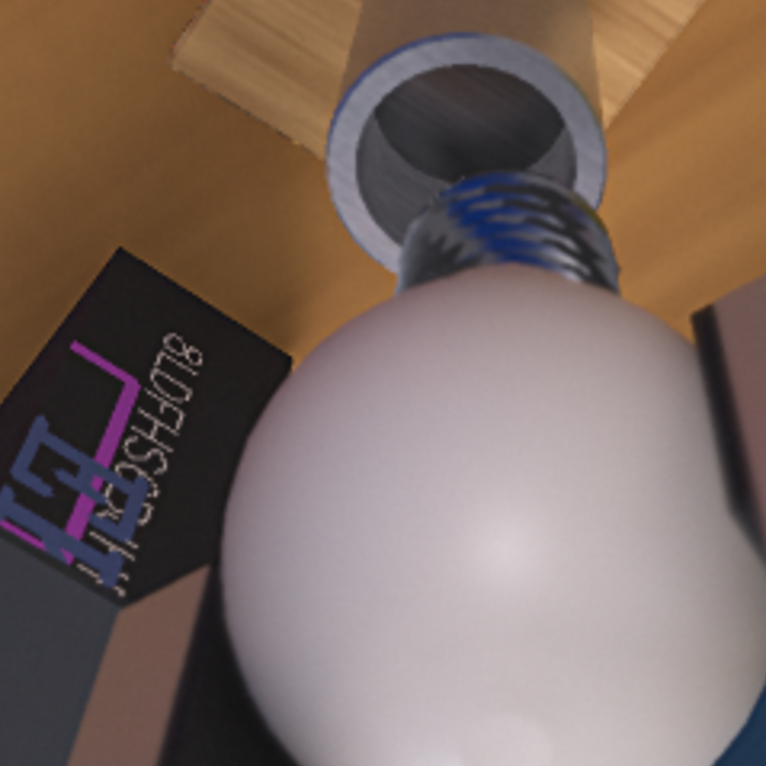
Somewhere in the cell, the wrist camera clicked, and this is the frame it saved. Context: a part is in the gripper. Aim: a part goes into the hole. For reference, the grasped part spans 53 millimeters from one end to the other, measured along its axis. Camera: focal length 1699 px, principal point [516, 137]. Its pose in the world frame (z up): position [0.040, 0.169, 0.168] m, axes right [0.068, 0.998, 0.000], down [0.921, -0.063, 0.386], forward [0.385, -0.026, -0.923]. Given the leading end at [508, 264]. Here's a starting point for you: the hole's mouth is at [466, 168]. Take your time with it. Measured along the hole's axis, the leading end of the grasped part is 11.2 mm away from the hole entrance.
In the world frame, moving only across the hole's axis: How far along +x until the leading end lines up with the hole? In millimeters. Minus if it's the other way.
-3
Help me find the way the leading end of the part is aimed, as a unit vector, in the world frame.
[0.01, 0.00, -1.00]
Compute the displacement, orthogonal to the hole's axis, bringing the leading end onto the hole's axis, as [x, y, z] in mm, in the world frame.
[-3.4, -3.3, 0.0]
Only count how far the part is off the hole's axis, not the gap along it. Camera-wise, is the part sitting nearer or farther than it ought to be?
farther
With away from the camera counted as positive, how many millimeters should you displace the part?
-3 mm
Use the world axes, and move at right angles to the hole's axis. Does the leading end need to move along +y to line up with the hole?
no
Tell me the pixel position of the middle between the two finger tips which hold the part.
[516, 522]
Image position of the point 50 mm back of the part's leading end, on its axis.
[504, 715]
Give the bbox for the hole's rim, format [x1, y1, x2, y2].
[355, 64, 576, 267]
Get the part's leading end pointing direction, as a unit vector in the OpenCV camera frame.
[0.00, -0.38, 0.92]
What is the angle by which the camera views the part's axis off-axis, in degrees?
27 degrees
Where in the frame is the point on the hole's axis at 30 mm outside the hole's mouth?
[453, 350]
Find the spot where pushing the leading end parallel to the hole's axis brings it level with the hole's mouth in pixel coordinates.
[509, 202]
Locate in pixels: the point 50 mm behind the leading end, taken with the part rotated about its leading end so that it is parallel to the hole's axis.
[504, 719]
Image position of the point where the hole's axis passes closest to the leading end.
[462, 227]
